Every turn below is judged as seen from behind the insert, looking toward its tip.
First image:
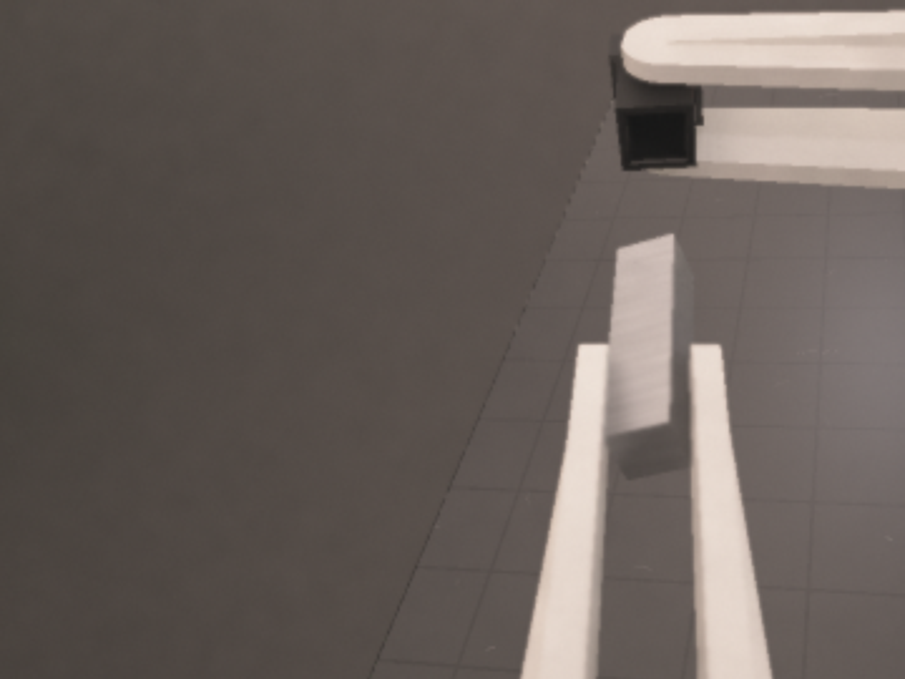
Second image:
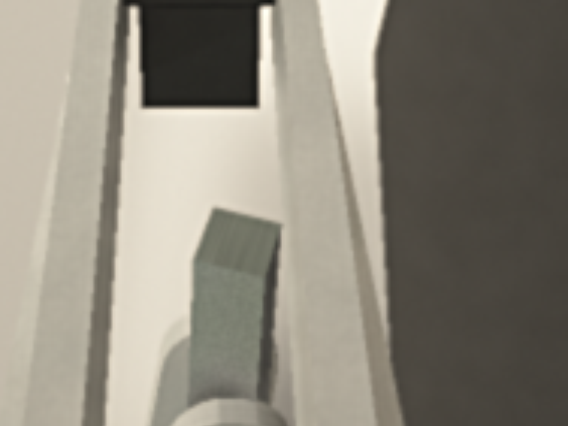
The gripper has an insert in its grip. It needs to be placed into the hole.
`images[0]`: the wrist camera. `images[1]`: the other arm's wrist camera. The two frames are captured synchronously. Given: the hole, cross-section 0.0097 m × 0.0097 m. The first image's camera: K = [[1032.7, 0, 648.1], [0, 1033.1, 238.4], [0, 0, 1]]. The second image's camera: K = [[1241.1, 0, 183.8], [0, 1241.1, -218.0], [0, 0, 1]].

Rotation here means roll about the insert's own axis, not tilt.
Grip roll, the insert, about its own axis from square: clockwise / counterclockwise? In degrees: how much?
Counterclockwise, 21 deg
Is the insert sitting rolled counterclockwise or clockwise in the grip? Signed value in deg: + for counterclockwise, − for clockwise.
21
